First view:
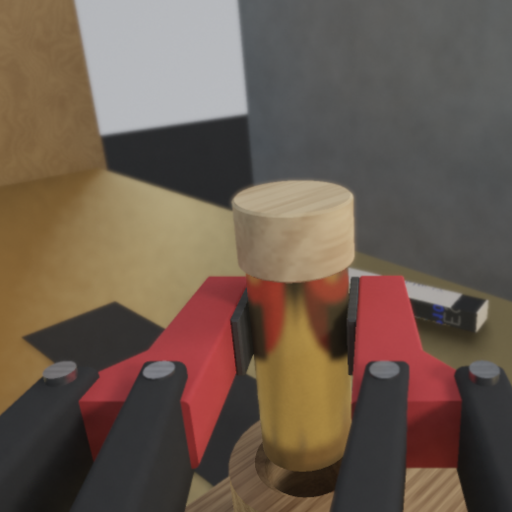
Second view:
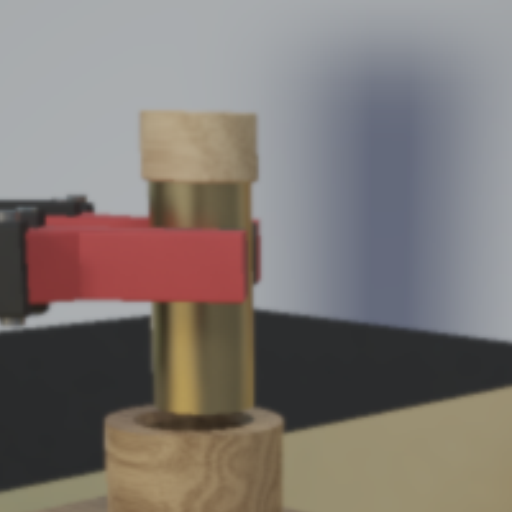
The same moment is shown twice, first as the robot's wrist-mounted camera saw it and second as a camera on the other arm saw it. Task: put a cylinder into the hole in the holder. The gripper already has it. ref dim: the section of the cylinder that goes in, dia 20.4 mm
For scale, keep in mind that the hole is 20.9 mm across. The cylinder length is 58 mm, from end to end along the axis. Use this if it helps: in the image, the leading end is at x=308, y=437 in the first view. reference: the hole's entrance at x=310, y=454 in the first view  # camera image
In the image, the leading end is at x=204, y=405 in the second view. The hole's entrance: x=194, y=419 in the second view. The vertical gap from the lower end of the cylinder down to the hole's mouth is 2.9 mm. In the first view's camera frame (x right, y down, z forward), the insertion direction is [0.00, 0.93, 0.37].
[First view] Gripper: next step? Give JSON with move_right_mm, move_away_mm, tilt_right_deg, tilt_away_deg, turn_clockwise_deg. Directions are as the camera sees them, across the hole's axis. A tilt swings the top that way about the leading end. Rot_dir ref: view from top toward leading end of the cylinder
{"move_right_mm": 0.4, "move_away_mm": -2.1, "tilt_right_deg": 0, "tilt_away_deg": 0, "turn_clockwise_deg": 0}
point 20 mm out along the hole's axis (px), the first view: x=306, y=380
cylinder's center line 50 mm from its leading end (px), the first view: x=295, y=233
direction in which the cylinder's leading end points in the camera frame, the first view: [0.00, 0.93, 0.37]
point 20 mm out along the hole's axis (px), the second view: x=192, y=321
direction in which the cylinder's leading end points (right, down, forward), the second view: [-0.03, 0.96, 0.29]
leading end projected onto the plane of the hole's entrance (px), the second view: x=204, y=418
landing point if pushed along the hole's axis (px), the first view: x=308, y=447
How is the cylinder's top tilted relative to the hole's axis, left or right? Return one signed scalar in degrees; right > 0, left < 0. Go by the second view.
0
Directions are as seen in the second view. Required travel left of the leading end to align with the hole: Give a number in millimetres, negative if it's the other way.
2.1
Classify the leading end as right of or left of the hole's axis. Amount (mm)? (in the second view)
right, 2.1 mm
